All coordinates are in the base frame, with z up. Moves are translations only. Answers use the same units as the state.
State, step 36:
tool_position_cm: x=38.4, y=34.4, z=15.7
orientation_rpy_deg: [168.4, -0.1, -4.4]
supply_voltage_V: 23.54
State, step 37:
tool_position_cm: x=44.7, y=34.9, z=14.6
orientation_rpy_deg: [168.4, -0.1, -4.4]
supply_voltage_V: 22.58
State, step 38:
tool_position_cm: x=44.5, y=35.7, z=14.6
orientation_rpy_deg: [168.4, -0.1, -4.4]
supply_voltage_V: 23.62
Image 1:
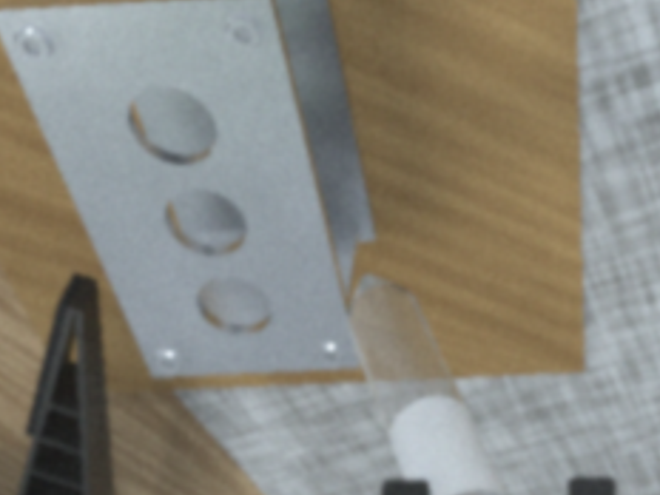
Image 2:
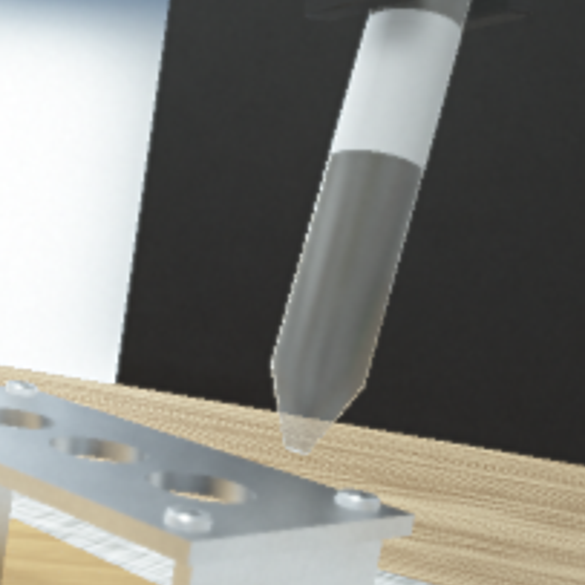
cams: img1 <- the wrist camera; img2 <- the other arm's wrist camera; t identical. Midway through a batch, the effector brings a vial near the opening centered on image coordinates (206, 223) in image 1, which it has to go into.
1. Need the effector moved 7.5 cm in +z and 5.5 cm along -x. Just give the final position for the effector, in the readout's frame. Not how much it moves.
x=39.0, y=35.7, z=22.1

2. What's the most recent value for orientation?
[168.4, -0.1, -4.4]

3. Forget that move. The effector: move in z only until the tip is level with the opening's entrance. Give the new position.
x=44.5, y=35.7, z=14.4

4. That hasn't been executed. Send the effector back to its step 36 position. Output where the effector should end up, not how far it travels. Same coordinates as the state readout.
x=38.4, y=34.4, z=15.7
